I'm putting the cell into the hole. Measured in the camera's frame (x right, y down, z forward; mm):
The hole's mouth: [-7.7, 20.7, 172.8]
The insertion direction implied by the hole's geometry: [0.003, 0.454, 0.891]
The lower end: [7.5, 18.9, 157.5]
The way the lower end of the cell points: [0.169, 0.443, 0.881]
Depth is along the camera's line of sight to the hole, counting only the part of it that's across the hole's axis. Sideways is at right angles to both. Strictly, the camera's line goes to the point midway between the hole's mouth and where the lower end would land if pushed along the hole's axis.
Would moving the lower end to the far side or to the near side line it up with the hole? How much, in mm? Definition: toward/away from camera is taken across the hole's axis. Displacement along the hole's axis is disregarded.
5.5 mm to the far side

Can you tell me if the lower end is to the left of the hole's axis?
No

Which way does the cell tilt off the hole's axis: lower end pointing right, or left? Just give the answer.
Right
